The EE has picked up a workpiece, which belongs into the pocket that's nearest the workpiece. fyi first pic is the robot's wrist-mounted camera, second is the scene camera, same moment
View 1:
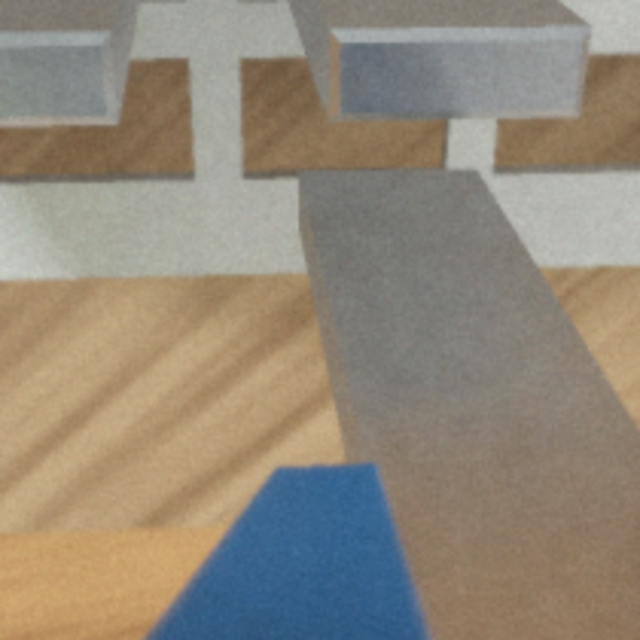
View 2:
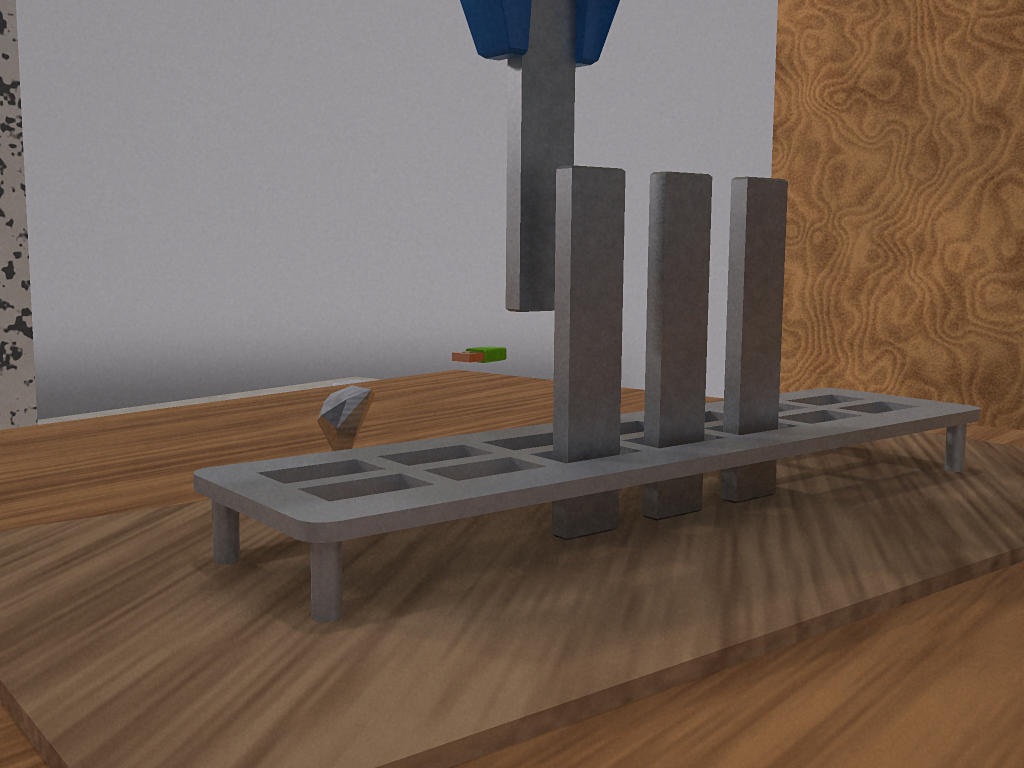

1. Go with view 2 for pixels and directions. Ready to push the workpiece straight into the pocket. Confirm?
Yes. It's lined up and straight, so push it straight in.
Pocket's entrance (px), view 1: (346, 118)
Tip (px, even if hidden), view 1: (385, 197)
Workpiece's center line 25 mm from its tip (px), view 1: (432, 315)
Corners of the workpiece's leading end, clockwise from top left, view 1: (305, 176), (467, 173), (464, 217), (305, 220)
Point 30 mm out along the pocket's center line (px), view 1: (383, 214)
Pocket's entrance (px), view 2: (536, 440)
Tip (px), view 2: (538, 310)
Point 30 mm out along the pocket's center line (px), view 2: (537, 304)
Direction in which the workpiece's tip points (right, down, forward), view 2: [-0.01, 0.99, 0.13]
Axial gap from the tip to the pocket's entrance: 0.0286 m
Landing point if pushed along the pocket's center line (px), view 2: (537, 441)
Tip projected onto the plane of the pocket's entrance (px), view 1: (350, 108)
